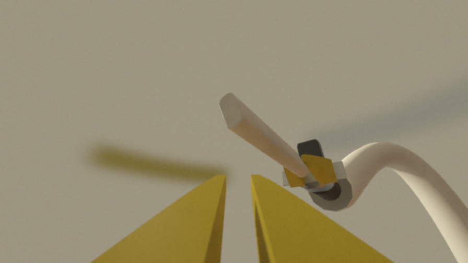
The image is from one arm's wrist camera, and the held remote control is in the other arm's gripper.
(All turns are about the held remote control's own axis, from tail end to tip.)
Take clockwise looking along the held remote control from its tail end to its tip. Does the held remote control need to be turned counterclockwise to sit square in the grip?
yes
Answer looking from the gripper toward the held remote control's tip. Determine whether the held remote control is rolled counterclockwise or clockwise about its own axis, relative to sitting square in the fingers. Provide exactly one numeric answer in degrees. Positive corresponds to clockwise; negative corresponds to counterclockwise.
22.5
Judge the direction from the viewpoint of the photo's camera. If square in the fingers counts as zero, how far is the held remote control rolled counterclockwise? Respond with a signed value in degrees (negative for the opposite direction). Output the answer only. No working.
22.5
